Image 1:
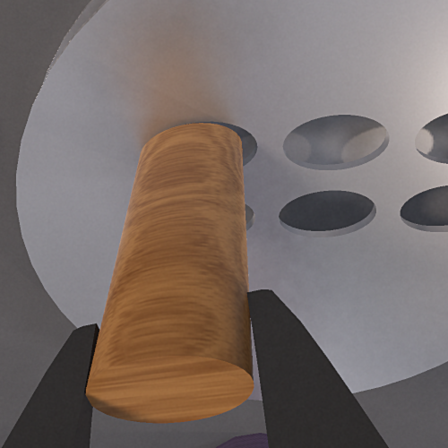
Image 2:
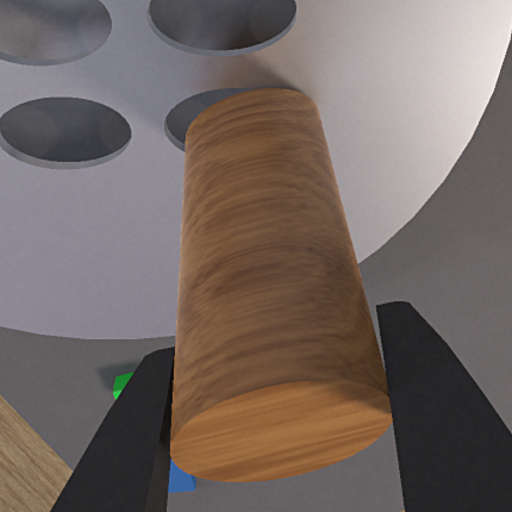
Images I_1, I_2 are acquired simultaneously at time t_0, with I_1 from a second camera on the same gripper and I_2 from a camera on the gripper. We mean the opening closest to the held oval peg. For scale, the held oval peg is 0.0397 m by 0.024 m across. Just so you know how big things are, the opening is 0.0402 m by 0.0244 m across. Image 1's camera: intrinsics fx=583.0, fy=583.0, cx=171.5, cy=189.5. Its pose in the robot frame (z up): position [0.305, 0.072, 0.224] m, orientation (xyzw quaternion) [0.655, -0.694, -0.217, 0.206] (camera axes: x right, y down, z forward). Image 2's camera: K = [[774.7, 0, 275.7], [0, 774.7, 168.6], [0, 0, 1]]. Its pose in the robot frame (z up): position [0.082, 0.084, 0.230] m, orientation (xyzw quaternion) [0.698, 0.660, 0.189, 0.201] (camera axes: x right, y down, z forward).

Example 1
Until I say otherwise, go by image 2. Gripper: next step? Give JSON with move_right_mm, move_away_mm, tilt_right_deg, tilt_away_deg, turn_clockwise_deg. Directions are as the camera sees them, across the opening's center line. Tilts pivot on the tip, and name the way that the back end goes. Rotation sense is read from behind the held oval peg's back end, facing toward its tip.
{"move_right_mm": -5.6, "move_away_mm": 0.6, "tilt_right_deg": -4, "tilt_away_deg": 0, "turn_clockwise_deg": 13}
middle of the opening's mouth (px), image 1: [204, 149]
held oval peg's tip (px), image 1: [190, 152]
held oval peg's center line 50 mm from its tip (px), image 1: [182, 234]
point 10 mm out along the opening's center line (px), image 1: [206, 163]
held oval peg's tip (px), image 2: [252, 128]
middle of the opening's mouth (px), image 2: [232, 125]
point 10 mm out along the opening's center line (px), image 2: [231, 143]
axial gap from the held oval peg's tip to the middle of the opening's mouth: 1.6 mm
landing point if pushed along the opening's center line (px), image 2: [252, 125]
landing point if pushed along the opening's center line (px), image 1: [190, 150]
